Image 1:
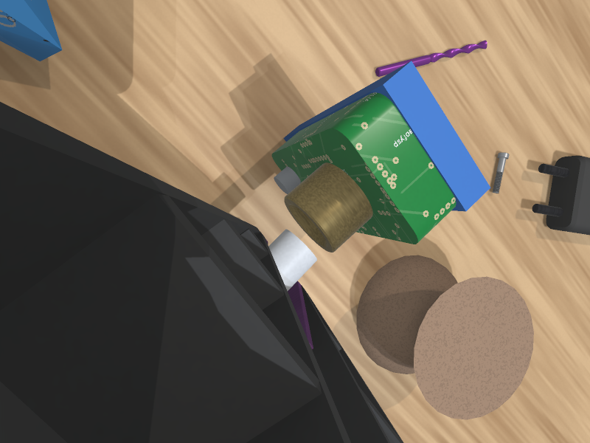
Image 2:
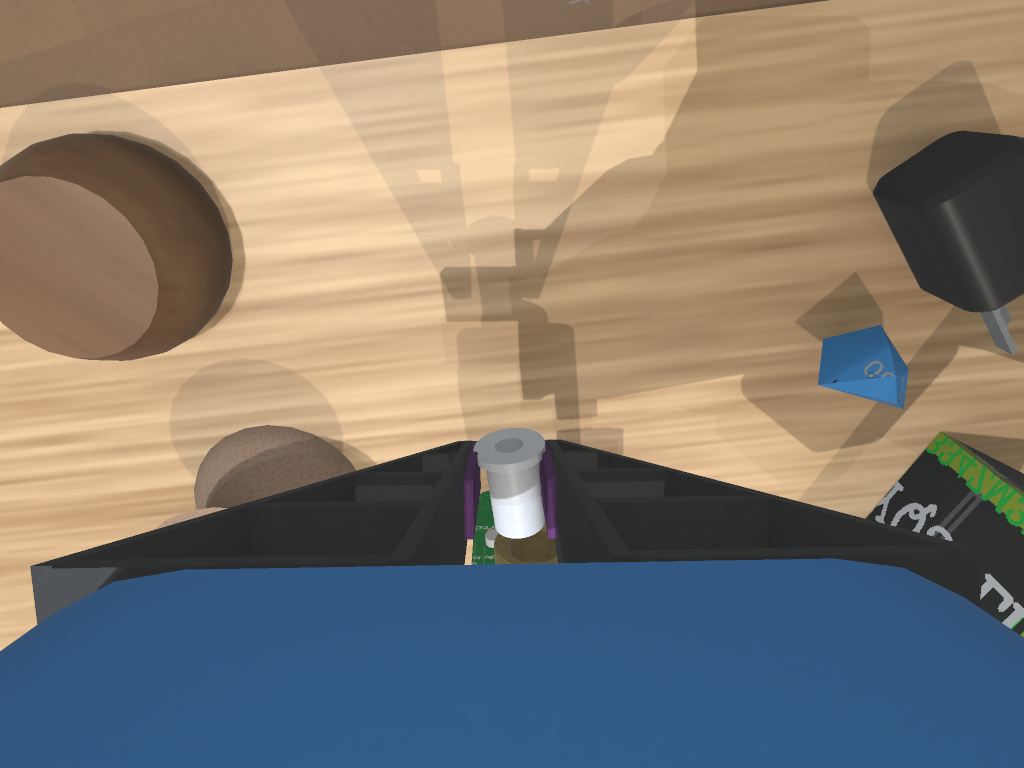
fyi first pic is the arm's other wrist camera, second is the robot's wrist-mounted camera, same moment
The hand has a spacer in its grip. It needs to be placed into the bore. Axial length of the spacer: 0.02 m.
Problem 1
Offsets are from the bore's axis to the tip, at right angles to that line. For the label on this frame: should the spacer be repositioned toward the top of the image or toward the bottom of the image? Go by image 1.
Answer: Top

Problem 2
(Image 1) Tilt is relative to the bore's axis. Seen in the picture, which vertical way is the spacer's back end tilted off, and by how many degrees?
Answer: Down, 4°

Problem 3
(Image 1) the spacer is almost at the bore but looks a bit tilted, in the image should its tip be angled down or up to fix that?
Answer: its tip should be angled down.

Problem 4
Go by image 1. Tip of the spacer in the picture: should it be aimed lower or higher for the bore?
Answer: lower

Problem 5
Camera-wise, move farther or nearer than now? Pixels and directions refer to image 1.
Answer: Nearer
